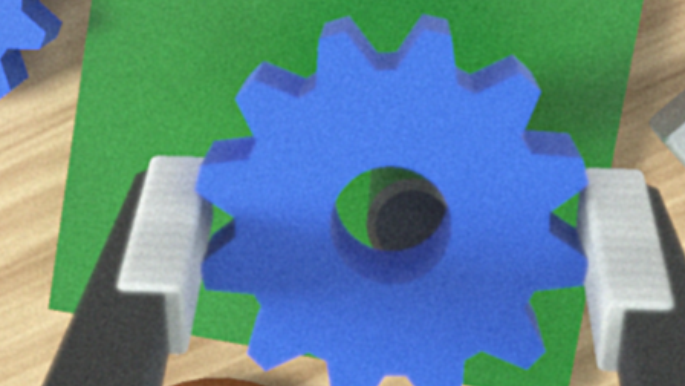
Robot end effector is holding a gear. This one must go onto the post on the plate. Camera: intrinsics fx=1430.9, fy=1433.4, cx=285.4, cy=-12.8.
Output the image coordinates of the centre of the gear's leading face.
[391, 196]
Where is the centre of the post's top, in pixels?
[413, 227]
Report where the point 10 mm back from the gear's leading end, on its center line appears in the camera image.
[390, 219]
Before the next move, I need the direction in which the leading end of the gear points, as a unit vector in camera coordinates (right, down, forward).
[0.08, -0.12, 0.99]
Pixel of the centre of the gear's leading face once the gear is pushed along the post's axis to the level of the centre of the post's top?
[392, 166]
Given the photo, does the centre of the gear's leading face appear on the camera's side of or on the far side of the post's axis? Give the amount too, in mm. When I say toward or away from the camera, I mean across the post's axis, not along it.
camera's side, 8.3 mm
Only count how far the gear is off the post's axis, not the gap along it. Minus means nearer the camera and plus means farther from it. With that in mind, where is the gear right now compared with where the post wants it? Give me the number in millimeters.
-8.3 mm
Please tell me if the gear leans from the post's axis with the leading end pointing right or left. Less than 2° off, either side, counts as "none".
none
